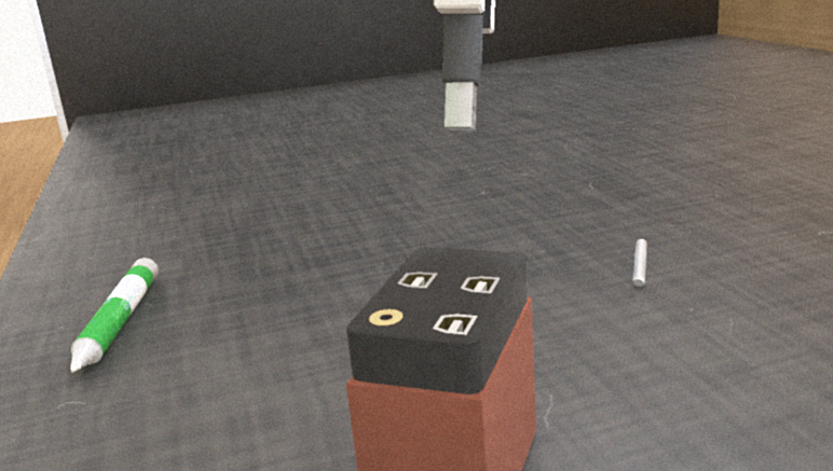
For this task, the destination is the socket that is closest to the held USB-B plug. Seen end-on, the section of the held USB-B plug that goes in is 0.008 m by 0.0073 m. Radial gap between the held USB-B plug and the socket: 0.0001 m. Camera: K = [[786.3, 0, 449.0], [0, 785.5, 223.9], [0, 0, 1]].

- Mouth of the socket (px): x=479, y=284
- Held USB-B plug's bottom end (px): x=459, y=129
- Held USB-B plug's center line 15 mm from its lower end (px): x=461, y=72
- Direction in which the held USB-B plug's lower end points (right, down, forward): [-0.04, 1.00, 0.01]
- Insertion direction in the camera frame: [0.07, 0.93, 0.36]
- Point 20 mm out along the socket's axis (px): x=475, y=220
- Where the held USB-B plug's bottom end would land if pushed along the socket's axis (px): x=470, y=289
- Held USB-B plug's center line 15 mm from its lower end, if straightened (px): x=456, y=72

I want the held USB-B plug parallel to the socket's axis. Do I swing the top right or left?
Left

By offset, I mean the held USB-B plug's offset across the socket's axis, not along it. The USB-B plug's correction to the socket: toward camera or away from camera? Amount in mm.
Away from camera, 3.0 mm.

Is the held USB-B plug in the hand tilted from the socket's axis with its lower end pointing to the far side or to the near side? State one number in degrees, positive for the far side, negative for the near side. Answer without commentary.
-20.1
